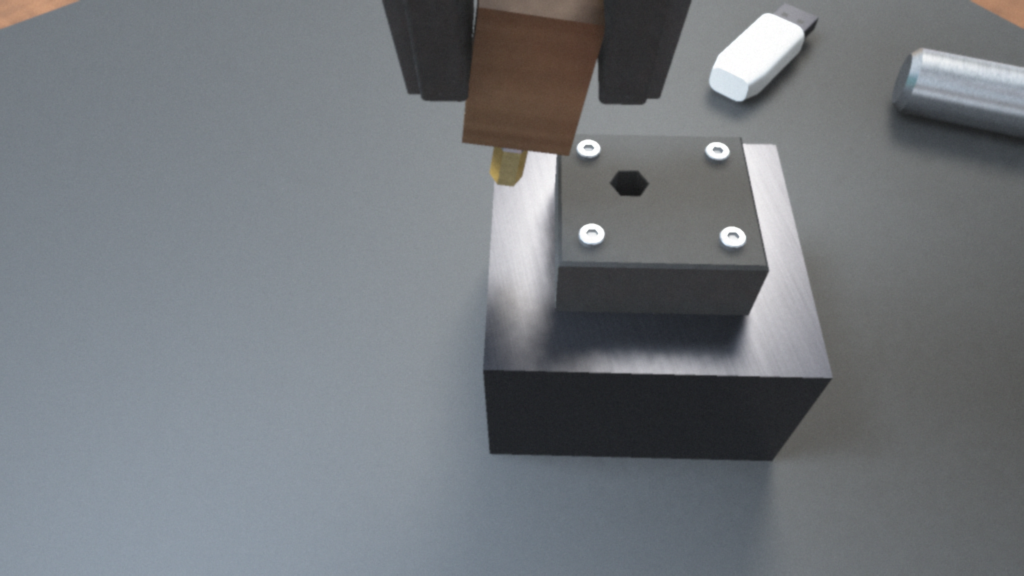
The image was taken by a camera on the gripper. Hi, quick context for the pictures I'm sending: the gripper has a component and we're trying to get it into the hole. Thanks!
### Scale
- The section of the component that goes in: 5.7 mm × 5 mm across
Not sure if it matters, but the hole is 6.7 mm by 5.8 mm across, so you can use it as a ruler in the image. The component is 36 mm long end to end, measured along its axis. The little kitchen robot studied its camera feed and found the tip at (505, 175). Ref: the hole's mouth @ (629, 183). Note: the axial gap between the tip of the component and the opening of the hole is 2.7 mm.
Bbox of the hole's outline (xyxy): [611, 171, 647, 195]
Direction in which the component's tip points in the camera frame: [-0.15, 0.58, 0.80]
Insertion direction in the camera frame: [0.00, 0.57, 0.82]
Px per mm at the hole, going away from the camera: 4.2
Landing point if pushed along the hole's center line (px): (505, 186)
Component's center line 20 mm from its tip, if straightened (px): (504, 82)
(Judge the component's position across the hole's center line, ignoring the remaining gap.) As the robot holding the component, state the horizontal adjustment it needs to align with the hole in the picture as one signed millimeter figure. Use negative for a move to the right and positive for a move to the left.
-21.4 mm
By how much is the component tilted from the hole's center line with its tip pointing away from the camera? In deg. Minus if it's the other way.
-1
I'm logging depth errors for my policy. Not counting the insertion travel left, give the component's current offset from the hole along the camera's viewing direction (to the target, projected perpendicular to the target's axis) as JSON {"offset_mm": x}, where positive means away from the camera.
{"offset_mm": -3.0}
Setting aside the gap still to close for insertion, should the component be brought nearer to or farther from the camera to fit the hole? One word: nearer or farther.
farther
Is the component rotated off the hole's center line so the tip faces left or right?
Left
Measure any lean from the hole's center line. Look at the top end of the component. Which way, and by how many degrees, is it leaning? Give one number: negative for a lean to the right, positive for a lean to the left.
-9°
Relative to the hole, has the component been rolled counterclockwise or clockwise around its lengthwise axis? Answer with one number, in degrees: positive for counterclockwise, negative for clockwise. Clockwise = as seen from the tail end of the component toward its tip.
1
